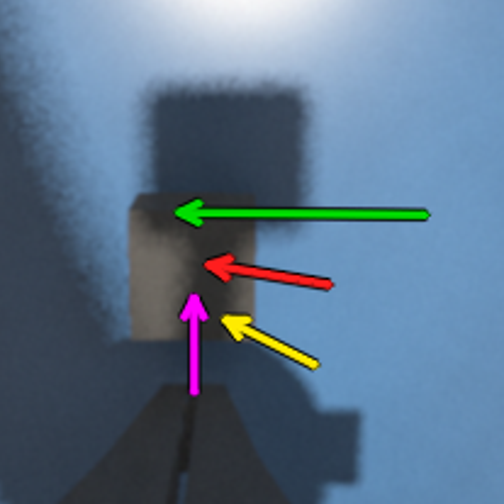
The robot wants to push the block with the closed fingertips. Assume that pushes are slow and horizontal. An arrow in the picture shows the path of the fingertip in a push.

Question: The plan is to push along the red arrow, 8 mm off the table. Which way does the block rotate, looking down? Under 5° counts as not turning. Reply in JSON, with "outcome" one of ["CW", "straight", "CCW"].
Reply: {"outcome": "straight"}
